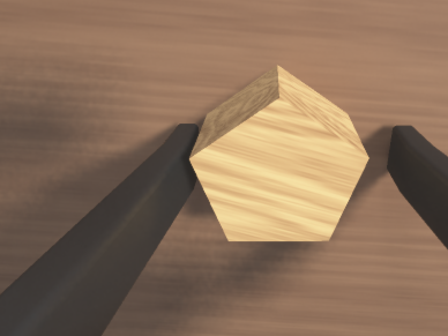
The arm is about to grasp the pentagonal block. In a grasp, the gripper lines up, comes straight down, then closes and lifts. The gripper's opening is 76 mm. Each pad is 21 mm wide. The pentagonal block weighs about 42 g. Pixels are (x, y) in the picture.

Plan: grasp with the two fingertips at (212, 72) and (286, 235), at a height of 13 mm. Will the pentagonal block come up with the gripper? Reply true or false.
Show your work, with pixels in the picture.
Way in: clear.
The fingers overlap it by 21 mm from their tips.
Width at the pads: 48 mm
Once gripped, the pads press on it about 20° from head-on.
Weight: about 42 g
Center of mass: (278, 155), 10 mm horizontally from the middle of where it's gripped
The pads can hold that.
Answer: true
